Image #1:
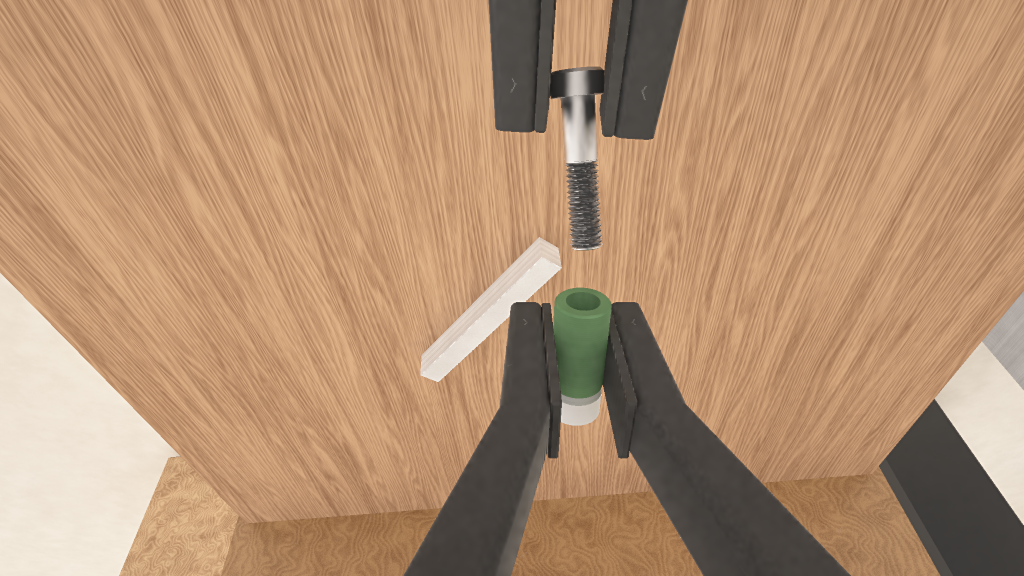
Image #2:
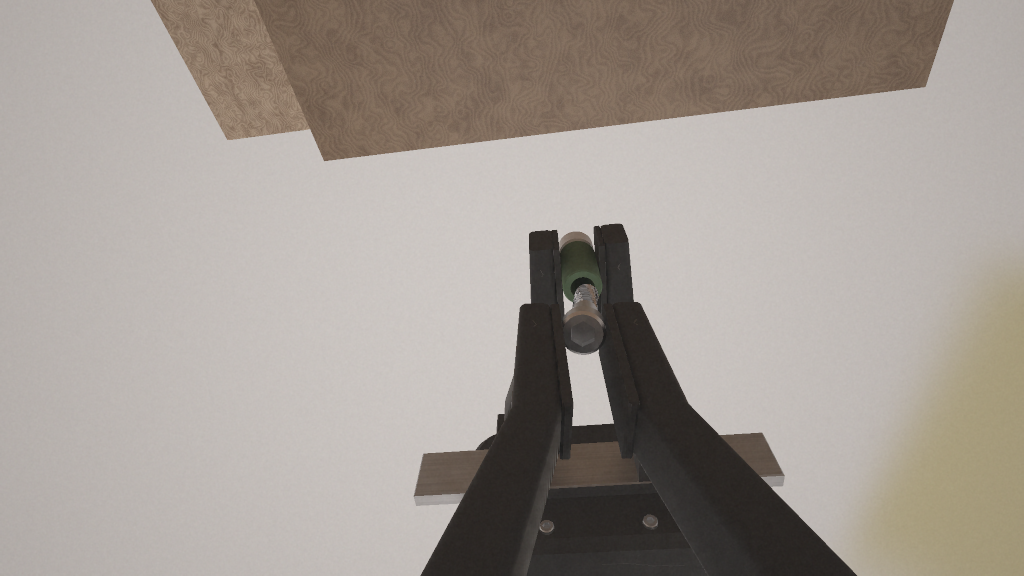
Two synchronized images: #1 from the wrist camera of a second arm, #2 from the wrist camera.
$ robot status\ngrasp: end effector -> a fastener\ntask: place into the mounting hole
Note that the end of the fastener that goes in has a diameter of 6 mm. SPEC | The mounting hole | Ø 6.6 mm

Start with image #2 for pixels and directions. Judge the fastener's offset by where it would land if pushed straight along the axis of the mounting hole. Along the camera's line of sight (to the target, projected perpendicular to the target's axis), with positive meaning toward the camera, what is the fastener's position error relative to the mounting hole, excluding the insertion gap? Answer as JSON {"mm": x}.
{"mm": 3.2}

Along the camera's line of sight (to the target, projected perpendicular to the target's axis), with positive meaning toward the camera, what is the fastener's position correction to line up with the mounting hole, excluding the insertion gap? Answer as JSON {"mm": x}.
{"mm": -3.2}

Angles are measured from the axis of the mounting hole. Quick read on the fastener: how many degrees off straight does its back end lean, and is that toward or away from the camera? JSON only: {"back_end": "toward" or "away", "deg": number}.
{"back_end": "toward", "deg": 15}

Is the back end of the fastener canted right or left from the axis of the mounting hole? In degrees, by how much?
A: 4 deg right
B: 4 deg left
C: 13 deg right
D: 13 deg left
B

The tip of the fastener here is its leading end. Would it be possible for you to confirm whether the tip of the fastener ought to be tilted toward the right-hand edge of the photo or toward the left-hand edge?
It ought to be tilted toward the left-hand edge.

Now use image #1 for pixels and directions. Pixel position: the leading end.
[586, 247]

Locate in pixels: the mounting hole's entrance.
[583, 301]

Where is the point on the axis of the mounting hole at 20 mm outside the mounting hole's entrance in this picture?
[591, 201]

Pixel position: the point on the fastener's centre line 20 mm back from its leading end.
[579, 135]

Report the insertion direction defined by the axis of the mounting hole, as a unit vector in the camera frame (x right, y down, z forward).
[0.00, 0.86, 0.52]

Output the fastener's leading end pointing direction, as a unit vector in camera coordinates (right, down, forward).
[0.10, 0.95, 0.28]

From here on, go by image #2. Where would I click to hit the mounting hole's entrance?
[582, 287]

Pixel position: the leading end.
[586, 294]

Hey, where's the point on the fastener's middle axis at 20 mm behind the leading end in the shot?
[584, 318]

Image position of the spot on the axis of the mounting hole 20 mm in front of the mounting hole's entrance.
[589, 327]

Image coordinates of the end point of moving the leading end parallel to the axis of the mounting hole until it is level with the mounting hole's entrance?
[583, 277]

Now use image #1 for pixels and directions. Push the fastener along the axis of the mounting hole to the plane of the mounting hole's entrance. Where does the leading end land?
[582, 292]

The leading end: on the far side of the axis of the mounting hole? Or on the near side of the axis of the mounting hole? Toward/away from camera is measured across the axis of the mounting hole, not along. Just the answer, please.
far side

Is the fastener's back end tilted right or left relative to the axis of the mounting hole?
left

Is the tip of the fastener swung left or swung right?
It's swung right.

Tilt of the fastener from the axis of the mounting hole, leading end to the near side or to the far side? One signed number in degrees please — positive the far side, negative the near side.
-14

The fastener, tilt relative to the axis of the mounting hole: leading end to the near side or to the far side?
near side
